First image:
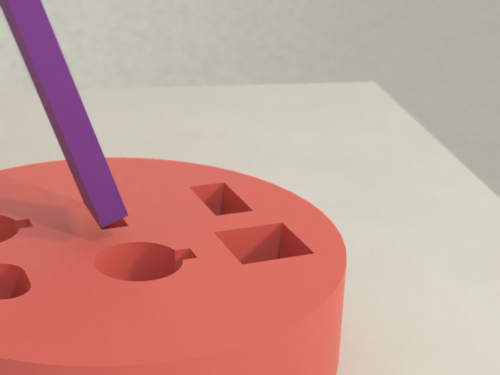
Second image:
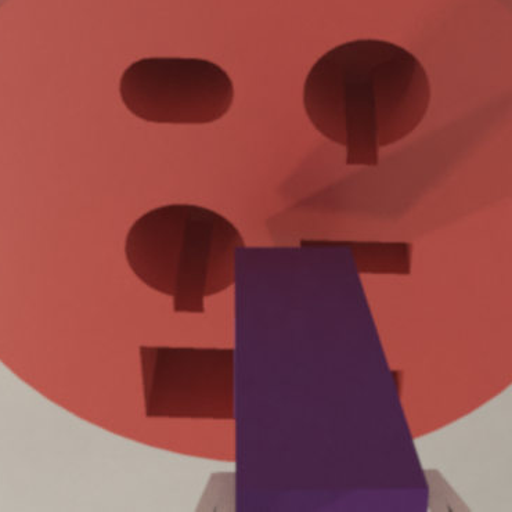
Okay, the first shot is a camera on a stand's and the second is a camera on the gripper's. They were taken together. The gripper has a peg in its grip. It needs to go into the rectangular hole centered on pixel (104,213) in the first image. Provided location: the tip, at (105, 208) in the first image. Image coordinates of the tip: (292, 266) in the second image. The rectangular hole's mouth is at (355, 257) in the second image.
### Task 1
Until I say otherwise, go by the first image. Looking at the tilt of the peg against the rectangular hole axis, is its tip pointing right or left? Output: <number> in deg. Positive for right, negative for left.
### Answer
20
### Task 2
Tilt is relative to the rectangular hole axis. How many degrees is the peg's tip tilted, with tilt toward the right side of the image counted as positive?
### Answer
20°
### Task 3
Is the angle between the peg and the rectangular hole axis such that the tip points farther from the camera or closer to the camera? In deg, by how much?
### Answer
1° farther
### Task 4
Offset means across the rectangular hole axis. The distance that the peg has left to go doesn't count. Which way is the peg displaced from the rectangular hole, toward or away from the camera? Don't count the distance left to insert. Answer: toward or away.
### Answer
toward
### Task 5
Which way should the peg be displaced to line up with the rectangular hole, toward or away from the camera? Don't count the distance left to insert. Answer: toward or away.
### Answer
away
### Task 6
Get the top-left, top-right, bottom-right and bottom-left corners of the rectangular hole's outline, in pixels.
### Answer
(82, 201), (108, 197), (128, 226), (101, 229)
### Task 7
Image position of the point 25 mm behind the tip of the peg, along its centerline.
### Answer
(83, 155)
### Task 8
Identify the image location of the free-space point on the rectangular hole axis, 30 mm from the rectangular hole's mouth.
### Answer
(103, 147)
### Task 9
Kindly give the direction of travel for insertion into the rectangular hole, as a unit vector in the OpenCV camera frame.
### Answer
[-0.04, 0.92, 0.38]
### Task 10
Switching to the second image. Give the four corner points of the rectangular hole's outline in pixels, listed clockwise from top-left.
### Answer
(300, 239), (413, 242), (410, 274), (299, 271)
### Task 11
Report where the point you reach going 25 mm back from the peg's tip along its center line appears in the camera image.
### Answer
(297, 303)
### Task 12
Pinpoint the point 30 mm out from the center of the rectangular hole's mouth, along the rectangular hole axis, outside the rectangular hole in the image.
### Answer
(359, 332)
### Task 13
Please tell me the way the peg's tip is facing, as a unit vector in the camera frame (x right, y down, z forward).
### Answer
[-0.04, -0.24, 0.97]
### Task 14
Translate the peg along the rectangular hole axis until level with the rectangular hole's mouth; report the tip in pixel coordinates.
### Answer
(292, 242)
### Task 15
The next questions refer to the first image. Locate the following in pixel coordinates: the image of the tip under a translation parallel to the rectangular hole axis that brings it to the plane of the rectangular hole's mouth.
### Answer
(105, 231)
